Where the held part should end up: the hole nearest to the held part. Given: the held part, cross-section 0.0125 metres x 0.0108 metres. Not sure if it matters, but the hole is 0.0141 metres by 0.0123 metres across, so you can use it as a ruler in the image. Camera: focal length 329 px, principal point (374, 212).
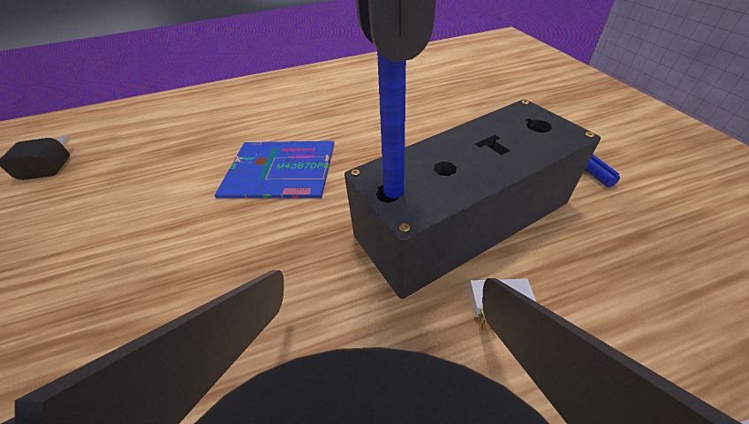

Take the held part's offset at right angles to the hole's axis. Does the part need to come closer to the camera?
Yes.
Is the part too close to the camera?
No.
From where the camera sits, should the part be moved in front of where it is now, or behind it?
in front
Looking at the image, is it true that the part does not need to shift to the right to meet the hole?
Yes
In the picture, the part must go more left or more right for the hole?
More left
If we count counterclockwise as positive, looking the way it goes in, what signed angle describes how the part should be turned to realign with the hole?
5.6°
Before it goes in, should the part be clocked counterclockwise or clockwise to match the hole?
counterclockwise
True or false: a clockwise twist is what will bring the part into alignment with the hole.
False
